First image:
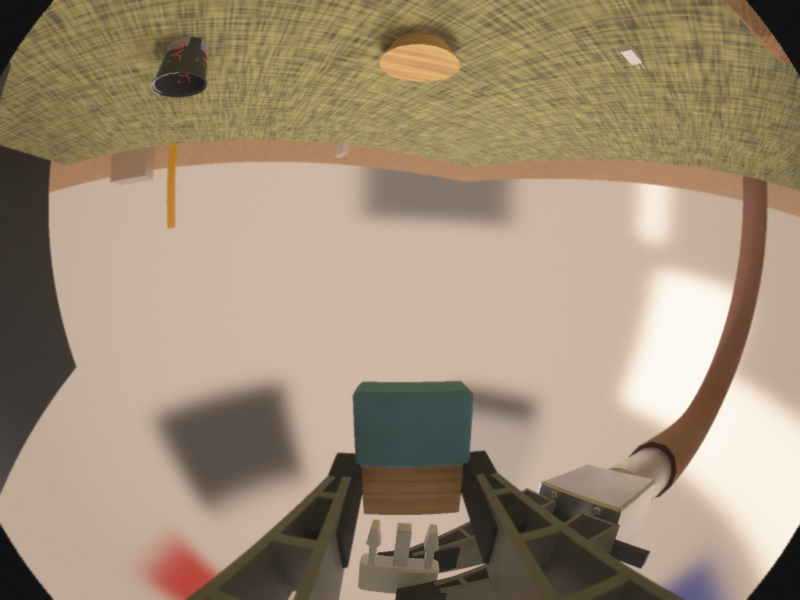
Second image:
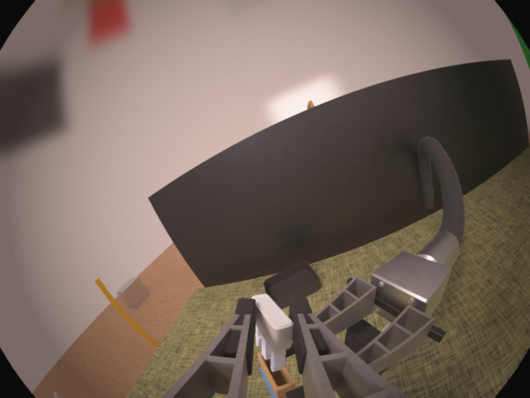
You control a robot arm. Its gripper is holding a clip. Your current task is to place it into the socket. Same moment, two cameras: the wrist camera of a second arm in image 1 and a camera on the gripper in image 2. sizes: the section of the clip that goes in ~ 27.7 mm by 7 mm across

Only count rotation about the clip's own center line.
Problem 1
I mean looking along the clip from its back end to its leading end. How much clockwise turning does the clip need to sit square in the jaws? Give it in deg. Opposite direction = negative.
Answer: 22
